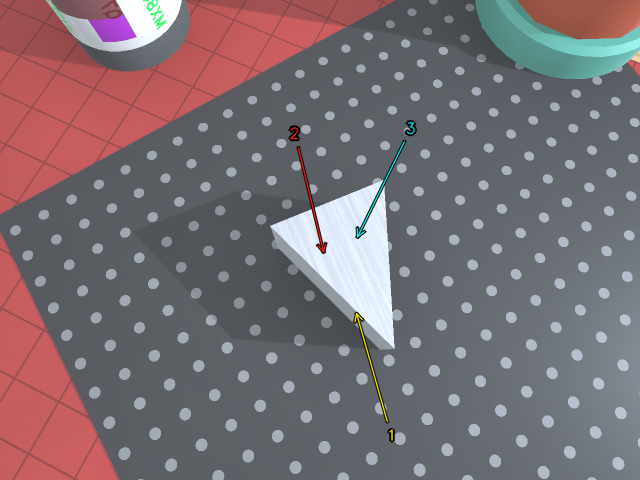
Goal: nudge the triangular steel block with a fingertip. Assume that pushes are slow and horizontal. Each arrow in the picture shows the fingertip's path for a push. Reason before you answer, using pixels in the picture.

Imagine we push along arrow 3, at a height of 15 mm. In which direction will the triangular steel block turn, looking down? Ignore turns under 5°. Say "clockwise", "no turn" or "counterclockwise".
Center of mass: (345, 258)
Path: (404, 141) to (357, 236)
The line of the push goes through the center of mass.
That leaves almost no lever to turn it.
Answer: no turn
